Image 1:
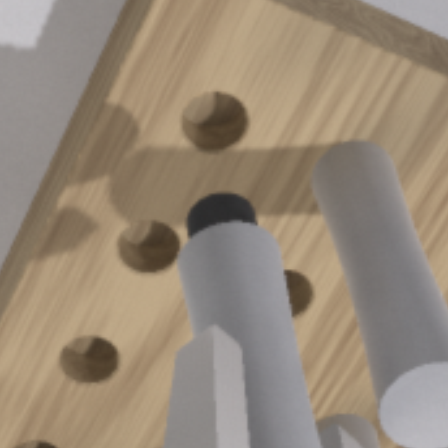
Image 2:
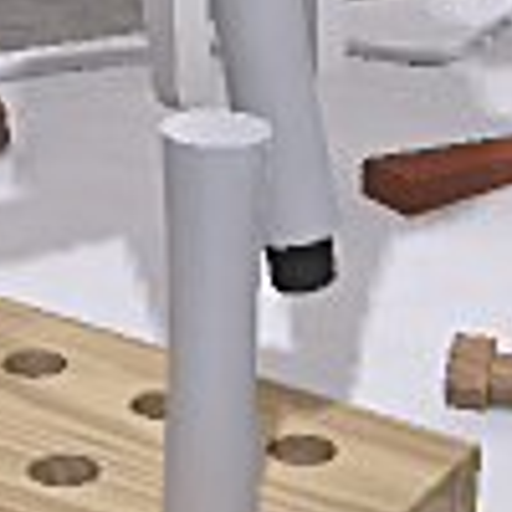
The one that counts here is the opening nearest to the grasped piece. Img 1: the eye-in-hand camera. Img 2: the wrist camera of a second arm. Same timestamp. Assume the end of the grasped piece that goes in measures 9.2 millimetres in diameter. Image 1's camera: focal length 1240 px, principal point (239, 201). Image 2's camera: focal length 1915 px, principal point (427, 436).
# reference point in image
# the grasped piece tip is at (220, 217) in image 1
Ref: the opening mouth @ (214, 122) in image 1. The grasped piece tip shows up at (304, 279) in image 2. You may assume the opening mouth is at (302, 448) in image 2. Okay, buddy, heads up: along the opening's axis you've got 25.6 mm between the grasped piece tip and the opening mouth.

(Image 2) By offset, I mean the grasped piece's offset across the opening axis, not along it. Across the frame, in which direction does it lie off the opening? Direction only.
left
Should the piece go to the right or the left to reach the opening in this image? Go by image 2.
The right
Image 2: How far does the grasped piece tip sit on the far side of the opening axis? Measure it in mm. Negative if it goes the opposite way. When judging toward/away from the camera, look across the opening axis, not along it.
1.4
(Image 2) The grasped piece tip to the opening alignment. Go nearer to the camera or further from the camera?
Nearer
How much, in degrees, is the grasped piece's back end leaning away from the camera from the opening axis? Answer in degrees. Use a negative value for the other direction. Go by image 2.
-2.4
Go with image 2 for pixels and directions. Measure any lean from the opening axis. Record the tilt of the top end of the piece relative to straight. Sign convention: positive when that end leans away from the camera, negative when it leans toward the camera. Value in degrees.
-2.4°
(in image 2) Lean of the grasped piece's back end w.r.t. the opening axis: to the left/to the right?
Left
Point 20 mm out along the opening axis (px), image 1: (226, 190)
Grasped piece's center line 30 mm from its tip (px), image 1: (256, 393)
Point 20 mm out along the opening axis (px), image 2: (307, 321)
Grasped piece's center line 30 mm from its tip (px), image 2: (268, 73)
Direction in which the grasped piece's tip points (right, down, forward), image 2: [0.12, 0.85, 0.51]
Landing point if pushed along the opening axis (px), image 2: (297, 443)
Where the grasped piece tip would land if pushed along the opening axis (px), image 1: (205, 128)
